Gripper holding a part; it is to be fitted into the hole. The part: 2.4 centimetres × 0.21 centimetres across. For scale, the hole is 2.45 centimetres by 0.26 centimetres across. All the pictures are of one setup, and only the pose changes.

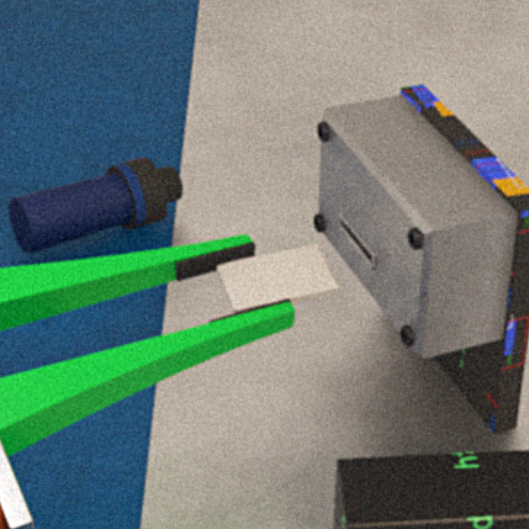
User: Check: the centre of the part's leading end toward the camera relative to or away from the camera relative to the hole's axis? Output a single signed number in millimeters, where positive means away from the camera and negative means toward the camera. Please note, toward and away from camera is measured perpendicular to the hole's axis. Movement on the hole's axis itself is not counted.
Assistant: -7.1
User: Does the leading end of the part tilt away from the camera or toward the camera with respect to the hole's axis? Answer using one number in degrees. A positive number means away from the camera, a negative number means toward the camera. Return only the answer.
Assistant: -9.1
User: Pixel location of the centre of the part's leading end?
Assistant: [327, 268]
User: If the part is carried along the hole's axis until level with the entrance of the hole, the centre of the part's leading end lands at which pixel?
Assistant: [367, 259]
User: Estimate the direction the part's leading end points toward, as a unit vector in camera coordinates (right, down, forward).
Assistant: [0.94, -0.19, 0.29]

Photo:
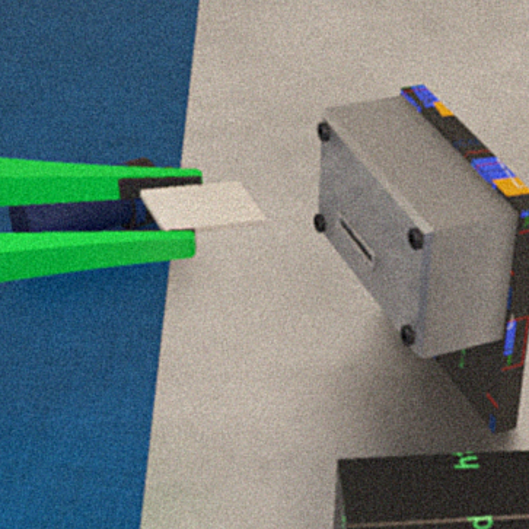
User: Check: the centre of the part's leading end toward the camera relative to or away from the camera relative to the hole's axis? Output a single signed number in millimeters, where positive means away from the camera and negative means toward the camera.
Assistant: 6.4
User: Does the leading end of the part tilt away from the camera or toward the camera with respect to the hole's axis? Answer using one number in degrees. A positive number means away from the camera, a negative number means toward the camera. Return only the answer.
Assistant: 3.5
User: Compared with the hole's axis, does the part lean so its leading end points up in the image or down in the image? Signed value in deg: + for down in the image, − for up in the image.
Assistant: 4.6
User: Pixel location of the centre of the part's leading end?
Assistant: [252, 202]
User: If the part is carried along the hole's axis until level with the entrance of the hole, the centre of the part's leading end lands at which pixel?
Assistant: [336, 186]
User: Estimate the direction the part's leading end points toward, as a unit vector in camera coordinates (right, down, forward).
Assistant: [0.87, -0.09, 0.49]

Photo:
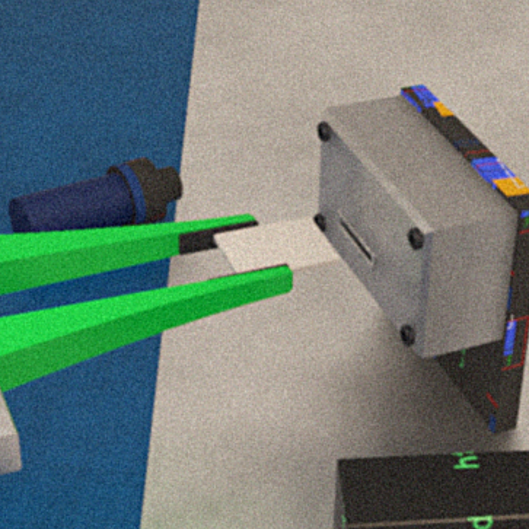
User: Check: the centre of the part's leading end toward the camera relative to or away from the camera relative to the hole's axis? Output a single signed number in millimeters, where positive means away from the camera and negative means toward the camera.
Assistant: 0.8
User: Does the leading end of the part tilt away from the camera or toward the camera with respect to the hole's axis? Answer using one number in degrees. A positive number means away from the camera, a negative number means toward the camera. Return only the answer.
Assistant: -0.5
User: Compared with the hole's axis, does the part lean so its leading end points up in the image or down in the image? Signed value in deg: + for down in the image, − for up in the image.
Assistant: 0.2
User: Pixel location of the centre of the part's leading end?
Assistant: [324, 239]
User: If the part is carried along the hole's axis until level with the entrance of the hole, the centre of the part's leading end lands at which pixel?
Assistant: [352, 234]
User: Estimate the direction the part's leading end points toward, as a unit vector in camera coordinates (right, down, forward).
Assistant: [0.88, -0.18, 0.43]

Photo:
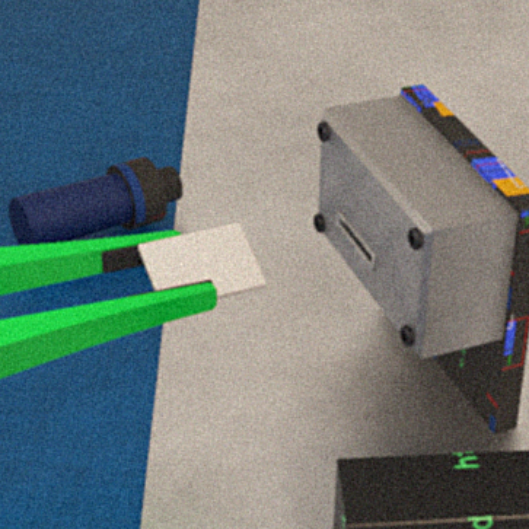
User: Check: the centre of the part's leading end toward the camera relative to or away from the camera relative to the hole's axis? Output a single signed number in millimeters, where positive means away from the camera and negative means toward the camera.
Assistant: -1.2
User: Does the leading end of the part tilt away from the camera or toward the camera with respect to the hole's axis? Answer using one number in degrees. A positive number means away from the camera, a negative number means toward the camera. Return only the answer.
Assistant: -1.2
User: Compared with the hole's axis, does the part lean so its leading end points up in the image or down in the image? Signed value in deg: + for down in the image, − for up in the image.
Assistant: -1.4
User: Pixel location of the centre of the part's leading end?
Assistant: [252, 254]
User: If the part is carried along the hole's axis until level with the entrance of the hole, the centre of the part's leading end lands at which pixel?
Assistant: [354, 233]
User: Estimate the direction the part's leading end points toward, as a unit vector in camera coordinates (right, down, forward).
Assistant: [0.88, -0.20, 0.42]

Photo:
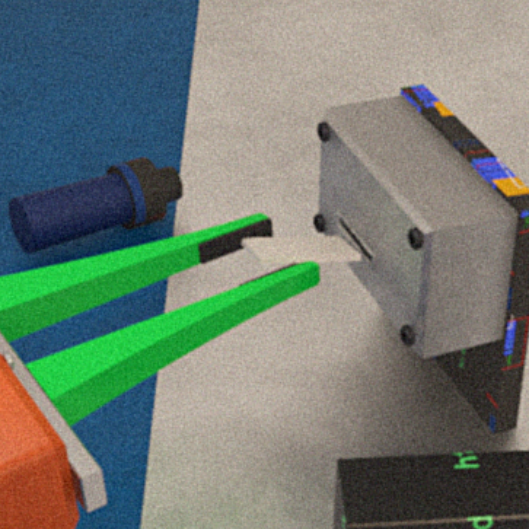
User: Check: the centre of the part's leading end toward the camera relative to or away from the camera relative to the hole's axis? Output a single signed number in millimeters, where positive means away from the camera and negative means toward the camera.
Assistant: 1.3
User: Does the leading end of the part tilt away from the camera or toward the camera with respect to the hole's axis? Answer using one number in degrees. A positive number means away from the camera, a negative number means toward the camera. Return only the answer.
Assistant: -3.8
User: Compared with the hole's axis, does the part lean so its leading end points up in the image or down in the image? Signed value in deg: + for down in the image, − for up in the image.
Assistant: 9.9
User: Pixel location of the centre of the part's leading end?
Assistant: [349, 248]
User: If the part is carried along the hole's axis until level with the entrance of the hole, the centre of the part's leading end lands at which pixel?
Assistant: [354, 247]
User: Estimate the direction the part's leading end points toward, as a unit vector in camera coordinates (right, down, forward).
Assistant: [0.93, -0.01, 0.37]

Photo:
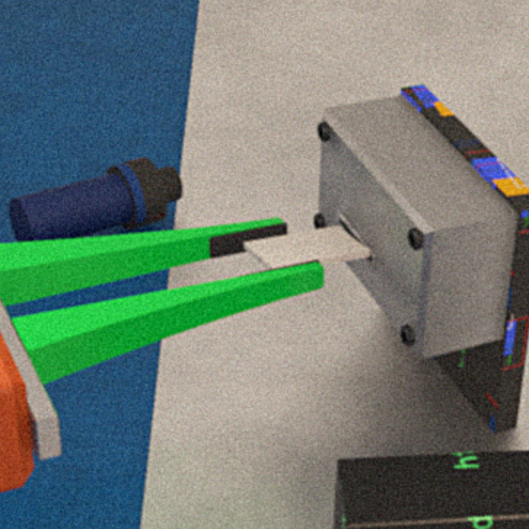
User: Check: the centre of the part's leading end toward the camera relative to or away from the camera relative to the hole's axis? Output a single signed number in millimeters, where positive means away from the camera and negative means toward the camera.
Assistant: -0.2
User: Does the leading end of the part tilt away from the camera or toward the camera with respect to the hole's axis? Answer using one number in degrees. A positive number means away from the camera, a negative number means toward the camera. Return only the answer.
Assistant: 1.6
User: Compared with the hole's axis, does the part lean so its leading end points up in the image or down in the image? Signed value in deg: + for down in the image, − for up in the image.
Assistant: 1.2
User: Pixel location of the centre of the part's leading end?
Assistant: [353, 240]
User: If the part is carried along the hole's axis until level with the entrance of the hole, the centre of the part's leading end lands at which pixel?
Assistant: [354, 240]
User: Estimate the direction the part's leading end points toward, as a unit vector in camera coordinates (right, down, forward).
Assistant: [0.87, -0.15, 0.46]

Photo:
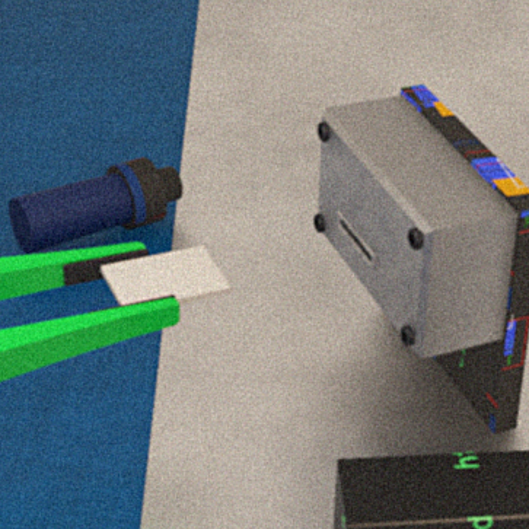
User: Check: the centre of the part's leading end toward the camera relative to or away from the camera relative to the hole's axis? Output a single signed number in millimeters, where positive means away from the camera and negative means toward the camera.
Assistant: 0.0
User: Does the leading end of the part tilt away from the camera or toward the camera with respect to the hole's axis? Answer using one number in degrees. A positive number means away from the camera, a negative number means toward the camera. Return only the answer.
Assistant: 0.0
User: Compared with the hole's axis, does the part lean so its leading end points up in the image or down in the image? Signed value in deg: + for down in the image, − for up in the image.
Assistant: 0.0
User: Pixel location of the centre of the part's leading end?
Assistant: [217, 269]
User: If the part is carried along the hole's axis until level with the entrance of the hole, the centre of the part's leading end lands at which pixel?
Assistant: [354, 240]
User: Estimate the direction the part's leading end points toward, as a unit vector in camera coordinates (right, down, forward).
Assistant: [0.88, -0.18, 0.44]

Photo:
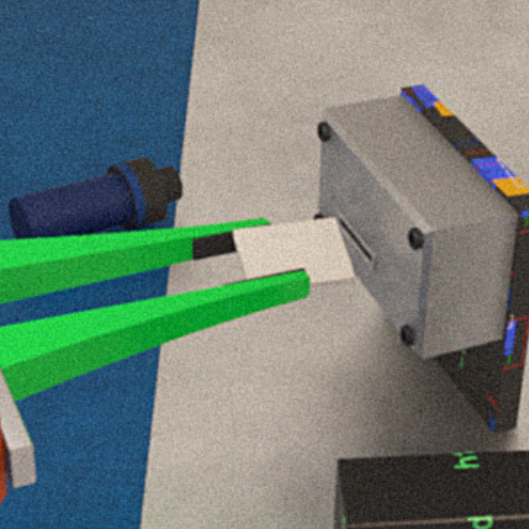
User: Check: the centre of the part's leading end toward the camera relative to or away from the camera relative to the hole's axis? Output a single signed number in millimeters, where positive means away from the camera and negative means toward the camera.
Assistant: -14.5
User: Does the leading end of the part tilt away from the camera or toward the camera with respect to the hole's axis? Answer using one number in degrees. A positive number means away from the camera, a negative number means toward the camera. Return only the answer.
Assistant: -6.5
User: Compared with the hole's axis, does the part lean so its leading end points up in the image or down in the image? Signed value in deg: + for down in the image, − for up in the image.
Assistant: 4.4
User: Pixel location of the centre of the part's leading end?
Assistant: [345, 249]
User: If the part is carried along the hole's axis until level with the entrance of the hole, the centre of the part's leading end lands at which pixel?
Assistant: [372, 243]
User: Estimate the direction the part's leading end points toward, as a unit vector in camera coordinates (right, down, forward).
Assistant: [0.94, -0.11, 0.33]
